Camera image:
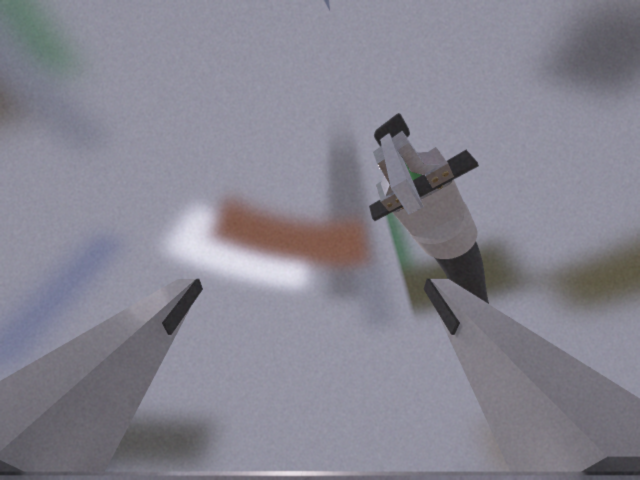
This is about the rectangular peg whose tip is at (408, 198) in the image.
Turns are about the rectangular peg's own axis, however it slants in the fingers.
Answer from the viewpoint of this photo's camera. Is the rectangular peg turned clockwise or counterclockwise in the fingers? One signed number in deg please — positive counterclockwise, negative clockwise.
0
